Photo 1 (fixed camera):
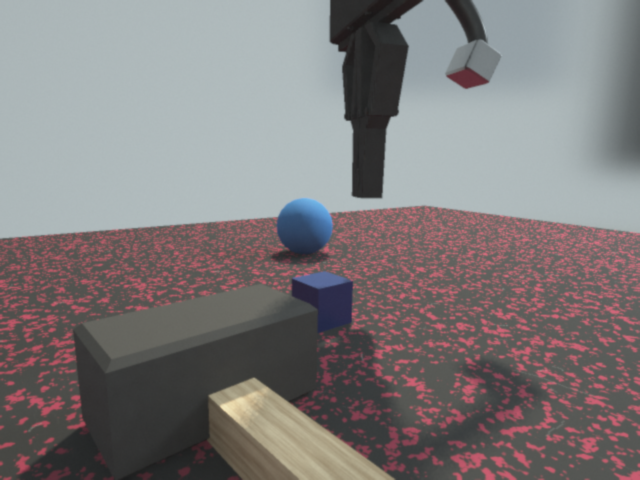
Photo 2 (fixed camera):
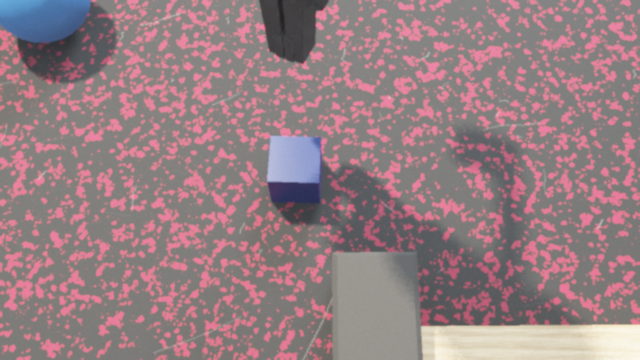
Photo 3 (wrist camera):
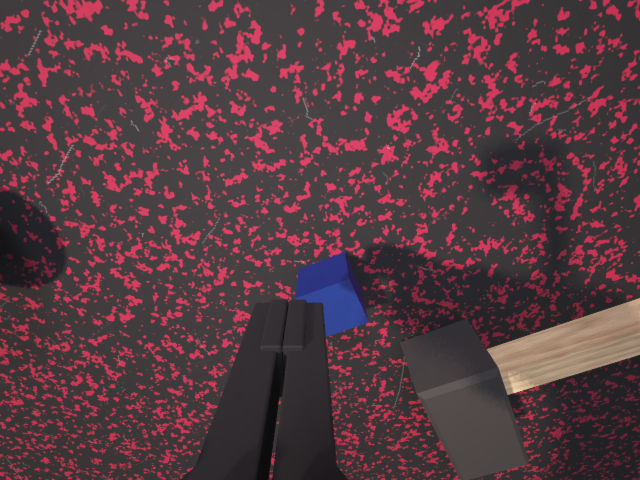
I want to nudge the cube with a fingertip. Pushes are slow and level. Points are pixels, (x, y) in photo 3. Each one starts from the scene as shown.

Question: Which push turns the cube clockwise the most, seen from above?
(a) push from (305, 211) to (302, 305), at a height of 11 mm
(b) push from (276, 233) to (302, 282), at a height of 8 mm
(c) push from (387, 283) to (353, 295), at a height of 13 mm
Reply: (c)

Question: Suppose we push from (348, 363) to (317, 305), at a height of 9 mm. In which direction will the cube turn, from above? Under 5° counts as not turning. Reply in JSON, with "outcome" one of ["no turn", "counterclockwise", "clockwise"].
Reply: {"outcome": "clockwise"}

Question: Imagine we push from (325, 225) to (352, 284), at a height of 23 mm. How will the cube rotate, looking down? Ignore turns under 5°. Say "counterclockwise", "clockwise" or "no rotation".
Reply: clockwise

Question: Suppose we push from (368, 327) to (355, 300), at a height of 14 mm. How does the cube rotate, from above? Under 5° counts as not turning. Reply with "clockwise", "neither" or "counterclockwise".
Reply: counterclockwise

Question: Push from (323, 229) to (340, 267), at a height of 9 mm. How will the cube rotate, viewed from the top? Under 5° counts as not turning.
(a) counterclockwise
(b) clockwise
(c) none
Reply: b

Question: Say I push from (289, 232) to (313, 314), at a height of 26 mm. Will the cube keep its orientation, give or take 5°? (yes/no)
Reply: no
